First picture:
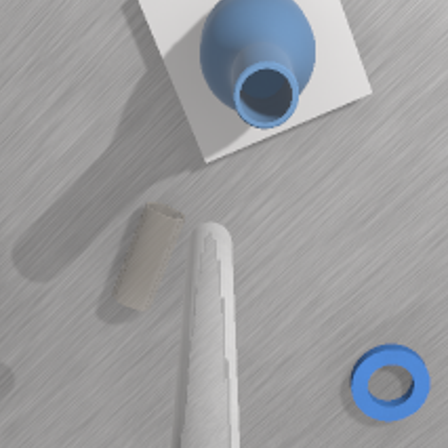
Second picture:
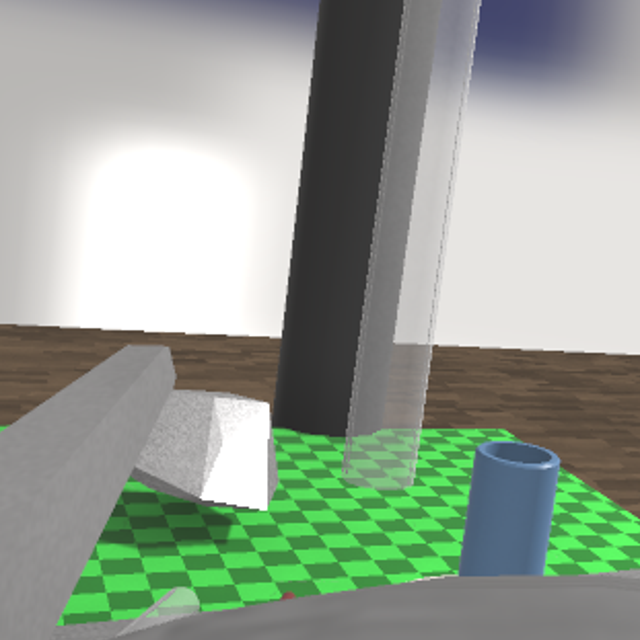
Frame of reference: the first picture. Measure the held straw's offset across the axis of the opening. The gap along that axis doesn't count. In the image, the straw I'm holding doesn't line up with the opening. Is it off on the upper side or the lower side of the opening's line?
lower
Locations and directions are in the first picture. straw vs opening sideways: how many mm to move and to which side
11.2 mm, right
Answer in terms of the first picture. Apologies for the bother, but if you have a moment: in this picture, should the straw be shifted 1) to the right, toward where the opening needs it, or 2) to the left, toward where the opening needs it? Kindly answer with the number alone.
1
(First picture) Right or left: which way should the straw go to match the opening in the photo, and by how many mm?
Right, 11.2 mm
